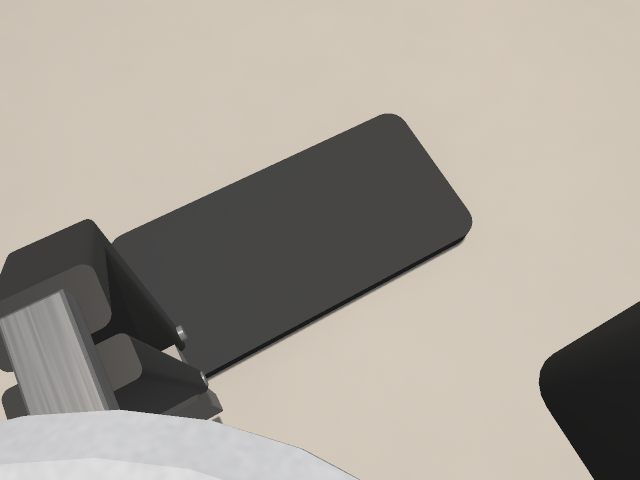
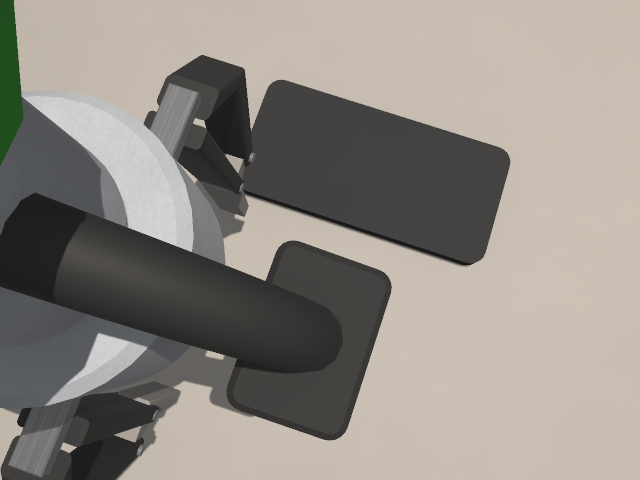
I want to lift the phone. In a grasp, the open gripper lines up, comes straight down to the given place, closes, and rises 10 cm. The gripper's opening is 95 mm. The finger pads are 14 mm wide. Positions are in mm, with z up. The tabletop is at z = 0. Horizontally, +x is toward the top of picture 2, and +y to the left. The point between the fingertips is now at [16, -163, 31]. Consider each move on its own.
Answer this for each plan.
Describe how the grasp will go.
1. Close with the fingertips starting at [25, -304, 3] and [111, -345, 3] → It's held firmly, and lifts cleanly.
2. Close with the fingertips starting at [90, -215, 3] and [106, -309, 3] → A finger hits the phone on the way in.
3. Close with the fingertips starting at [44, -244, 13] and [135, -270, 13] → The fingers miss it, and close on air.
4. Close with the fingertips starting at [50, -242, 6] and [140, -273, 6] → It's held firmly, and lifts cleanly.
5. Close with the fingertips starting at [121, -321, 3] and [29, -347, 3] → A finger catches its edge, and pushes it aside.
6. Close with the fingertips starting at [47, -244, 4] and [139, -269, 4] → It's held firmly, and lifts cleanly.
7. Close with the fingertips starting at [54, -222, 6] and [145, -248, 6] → It's held firmly, and lifts cleanly.
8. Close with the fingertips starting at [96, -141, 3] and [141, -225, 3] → A finger hits the phone on the way in.
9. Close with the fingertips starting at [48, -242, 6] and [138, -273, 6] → It's held firmly, and lifts cleanly.
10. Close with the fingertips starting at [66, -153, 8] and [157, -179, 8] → The fingers miss it, and close on air.
